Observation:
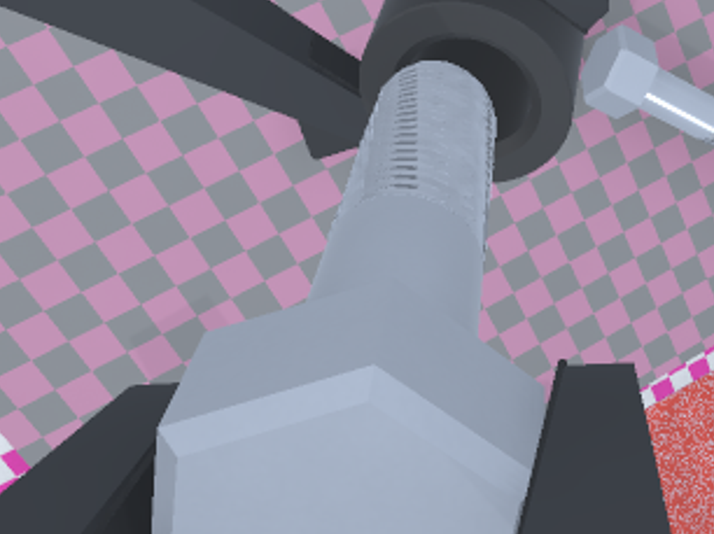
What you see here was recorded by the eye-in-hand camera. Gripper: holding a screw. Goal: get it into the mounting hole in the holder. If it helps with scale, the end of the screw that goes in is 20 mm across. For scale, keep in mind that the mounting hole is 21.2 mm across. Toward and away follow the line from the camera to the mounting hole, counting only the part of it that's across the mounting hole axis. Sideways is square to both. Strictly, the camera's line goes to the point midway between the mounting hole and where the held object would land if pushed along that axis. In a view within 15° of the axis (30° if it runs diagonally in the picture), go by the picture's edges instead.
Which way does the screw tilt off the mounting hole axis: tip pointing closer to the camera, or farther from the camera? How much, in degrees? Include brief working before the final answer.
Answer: If it were straight, the screw would be seen about 36° from end-on
It's seen about 19° from end-on
Its rear end leans 36 - 19 = 17° closer to the camera, so its tip points farther from the camera
So: 17° farther
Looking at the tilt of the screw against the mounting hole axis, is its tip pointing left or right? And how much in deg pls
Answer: 2° left
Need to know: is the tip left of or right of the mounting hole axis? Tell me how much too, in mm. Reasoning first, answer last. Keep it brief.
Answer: Tip at (437, 116), mounting hole at (467, 99)
Gap along the axis ≈ 2.7 mm
Pushed straight in, it lands at (439, 107)
Its miss has a component of 24.2 px left
Scale that way ≈ 6.11 px/mm
Offset = 24.2 / 6.11 = 4.0 mm
So: 4.0 mm left
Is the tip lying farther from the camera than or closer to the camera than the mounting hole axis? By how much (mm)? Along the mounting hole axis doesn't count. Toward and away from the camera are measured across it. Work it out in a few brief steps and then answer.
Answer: Tip at (437, 116), mounting hole at (467, 99)
Gap along the axis ≈ 2.7 mm
Pushed straight in, it lands at (439, 107)
Its miss has a component of 15.8 px farther from the camera
Scale that way ≈ 4.84 px/mm
Offset = 15.8 / 4.84 = 3.3 mm
So: 3.3 mm farther
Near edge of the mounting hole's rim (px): (481, 48)
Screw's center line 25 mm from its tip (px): (425, 169)
